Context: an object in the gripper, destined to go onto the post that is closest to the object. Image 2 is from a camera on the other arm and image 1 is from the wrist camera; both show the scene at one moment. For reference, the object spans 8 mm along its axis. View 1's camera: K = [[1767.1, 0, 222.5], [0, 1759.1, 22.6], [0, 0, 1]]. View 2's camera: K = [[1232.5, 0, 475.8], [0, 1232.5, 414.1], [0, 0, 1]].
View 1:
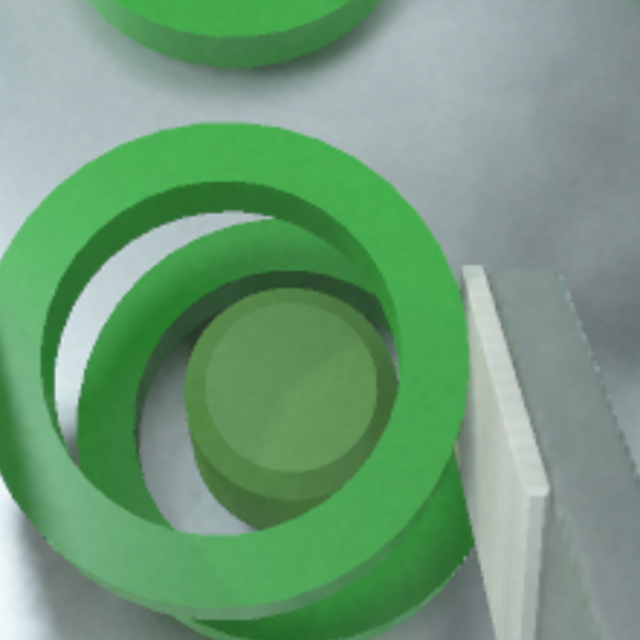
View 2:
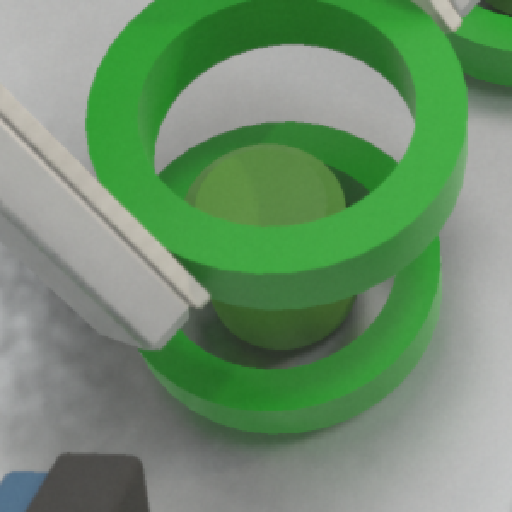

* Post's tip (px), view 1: (291, 385)
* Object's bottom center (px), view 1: (226, 374)
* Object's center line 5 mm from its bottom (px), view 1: (222, 360)
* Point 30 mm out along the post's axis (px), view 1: (295, 282)
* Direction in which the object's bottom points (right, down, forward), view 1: [0.06, 0.43, 0.90]
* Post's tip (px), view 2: (260, 205)
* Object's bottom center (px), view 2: (287, 151)
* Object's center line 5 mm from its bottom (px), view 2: (281, 124)
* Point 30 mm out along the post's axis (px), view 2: (208, 37)
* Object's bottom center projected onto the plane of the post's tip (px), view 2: (292, 171)
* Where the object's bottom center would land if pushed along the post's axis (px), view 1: (227, 387)

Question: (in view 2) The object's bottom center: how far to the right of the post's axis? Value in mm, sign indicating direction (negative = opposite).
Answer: 4.5

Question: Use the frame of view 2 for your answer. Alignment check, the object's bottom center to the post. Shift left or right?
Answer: Left

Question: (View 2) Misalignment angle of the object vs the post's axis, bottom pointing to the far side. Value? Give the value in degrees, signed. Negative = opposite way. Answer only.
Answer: -1

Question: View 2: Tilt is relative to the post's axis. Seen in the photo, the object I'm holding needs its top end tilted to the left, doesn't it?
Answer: Yes

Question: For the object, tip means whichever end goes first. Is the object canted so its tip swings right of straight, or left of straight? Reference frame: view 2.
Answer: Left

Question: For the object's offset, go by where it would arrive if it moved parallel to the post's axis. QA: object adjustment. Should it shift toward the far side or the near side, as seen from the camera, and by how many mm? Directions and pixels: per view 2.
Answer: Near side, 3.4 mm
